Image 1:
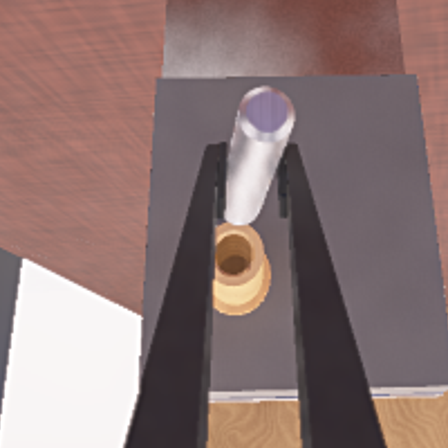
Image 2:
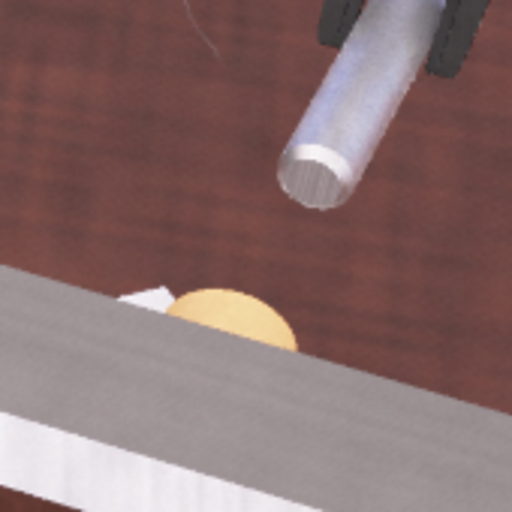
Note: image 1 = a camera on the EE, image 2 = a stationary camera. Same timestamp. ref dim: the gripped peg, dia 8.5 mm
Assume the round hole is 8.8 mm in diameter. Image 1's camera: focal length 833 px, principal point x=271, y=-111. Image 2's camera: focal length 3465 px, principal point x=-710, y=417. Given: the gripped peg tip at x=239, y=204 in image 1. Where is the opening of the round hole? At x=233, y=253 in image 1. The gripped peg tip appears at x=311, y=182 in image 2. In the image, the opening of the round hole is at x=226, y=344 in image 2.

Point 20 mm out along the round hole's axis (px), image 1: x=231, y=232
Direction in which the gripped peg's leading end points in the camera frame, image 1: [-0.10, 0.55, 0.83]
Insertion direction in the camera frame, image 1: [-0.02, 0.57, 0.82]
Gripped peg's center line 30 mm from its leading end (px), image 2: x=395, y=30
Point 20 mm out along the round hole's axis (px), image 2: x=272, y=227
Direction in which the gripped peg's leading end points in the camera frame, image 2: [-0.50, 0.62, -0.61]
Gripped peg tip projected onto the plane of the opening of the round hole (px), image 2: x=239, y=368
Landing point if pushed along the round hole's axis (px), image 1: x=241, y=241
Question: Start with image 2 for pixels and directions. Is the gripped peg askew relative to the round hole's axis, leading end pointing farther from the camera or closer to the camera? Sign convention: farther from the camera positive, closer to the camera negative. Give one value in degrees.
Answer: 2
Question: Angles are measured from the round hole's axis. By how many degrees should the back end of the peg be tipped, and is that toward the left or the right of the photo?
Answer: 5°, toward the left.
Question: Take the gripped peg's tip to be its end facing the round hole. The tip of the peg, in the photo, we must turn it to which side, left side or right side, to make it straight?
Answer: right
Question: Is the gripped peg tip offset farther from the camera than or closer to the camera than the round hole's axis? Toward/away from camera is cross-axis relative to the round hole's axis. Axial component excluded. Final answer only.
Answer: Farther
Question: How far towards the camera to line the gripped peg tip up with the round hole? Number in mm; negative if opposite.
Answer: 2.5
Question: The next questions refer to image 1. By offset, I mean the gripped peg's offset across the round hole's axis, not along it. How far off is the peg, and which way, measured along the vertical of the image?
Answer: 2.7 mm toward the top
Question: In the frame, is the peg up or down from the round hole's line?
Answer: It's up from the line in the frame.
